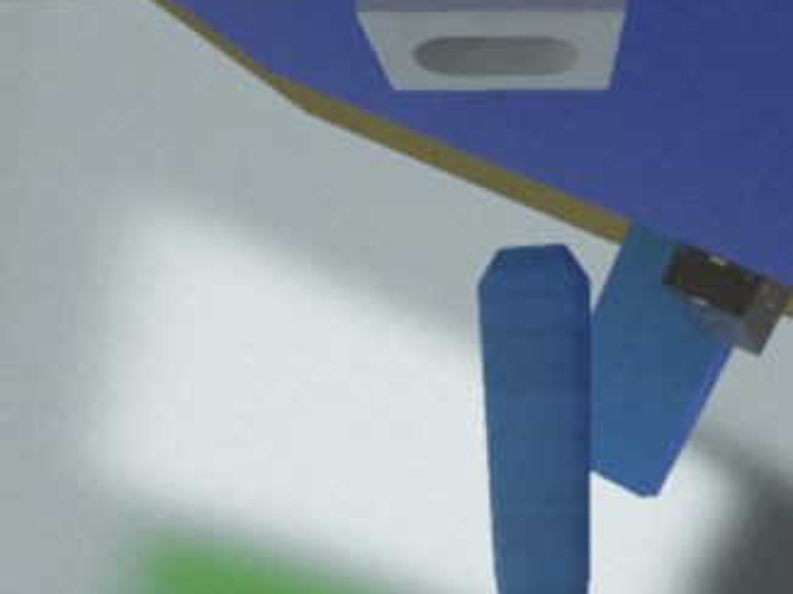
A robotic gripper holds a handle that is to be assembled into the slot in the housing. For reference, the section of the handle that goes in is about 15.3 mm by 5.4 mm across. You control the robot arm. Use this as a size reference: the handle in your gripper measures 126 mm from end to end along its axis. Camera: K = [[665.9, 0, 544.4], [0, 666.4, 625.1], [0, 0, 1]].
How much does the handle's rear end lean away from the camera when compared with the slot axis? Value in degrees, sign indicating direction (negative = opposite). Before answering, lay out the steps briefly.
If it were straight, the handle would be seen about 80° from end-on
It's seen about 81° from end-on
Its rear end leans 81 - 80 = 1° away from the camera, so its leading end points toward the camera
Answer: 1
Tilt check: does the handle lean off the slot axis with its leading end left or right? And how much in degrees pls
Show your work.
Leading end at (531, 247)
30 mm back along its center line: (539, 482)
If it were straight, that would be at (534, 483)
The difference has a component of 4.8 px right
At about 6.91 px/mm, that's 4.8 / 6.91 = 0.7 mm
Its rear end leans asin(0.7 / 30) = 1° that way, so its leading end points left
Answer: 1° left
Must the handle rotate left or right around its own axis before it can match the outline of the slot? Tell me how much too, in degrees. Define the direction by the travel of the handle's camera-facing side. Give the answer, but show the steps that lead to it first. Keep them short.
Across its leading end, its midline runs from (498, 249) to (566, 244)
Matched to the slot, that would run from (496, 248) to (567, 246)
So it's rolled about 14° left
Answer: 14° right
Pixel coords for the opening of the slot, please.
(496, 57)
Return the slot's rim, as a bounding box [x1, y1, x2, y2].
[413, 36, 579, 76]
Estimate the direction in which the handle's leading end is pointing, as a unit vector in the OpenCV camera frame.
[-0.03, -0.93, -0.36]
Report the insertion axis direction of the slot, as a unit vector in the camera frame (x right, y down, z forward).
[-0.01, -0.94, -0.33]
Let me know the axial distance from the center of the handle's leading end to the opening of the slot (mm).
20.0
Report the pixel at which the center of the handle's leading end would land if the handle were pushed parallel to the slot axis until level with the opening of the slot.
(529, 57)
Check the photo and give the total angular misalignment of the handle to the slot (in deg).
2
